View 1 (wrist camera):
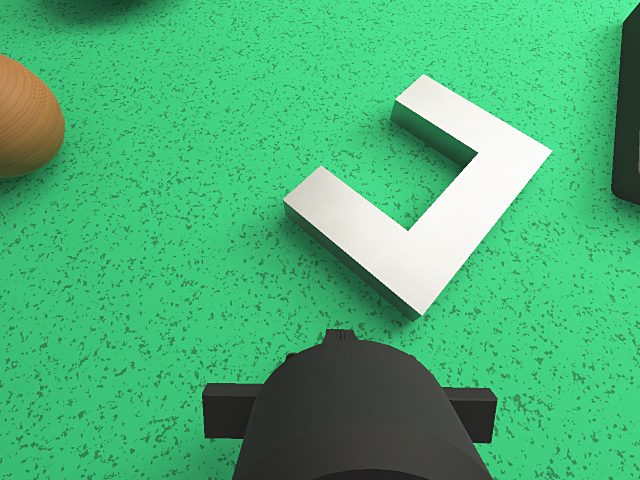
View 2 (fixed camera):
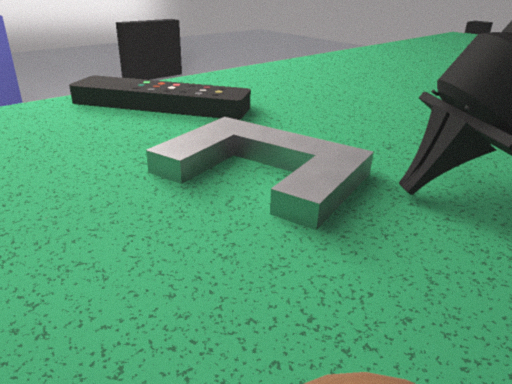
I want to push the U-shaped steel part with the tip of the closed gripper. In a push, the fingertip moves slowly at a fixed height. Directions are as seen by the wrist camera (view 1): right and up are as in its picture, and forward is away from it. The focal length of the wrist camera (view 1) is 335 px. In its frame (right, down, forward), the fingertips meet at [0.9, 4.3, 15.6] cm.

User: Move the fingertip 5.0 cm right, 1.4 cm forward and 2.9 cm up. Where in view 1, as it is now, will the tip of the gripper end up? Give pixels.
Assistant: [436, 267]

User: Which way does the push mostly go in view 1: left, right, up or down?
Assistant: right

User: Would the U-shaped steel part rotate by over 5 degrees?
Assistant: Yes
